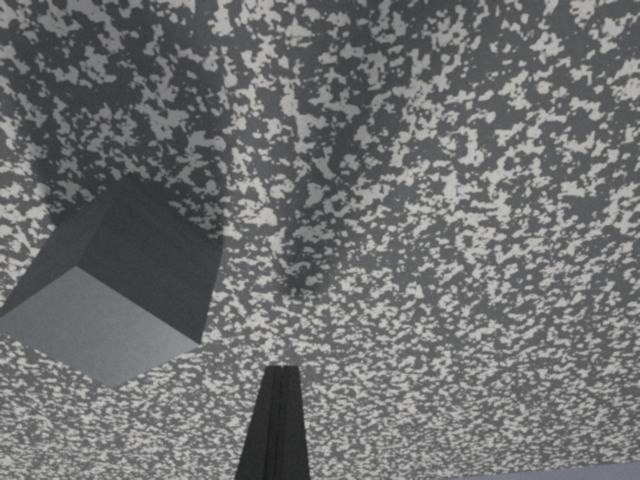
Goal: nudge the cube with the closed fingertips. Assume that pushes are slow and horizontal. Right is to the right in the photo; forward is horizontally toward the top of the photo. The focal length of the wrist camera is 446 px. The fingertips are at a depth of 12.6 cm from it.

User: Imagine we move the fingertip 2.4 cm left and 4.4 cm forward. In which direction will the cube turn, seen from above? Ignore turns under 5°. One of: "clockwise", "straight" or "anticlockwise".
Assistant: anticlockwise
